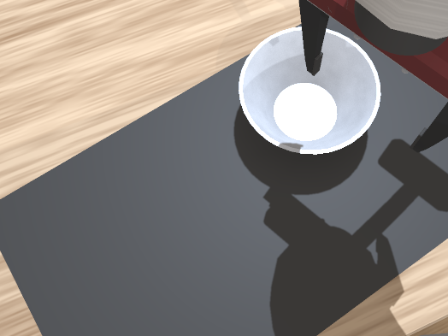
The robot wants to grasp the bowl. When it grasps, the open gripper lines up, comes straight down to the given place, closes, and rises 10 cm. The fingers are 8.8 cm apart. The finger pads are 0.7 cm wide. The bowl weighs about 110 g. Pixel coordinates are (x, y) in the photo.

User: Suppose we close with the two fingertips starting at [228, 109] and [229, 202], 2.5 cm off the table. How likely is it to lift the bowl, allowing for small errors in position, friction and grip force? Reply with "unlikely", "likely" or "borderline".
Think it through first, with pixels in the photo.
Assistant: Way in: clear.
Between the pads: nothing. They close 0.8 cm to the side of it.
Answer: unlikely
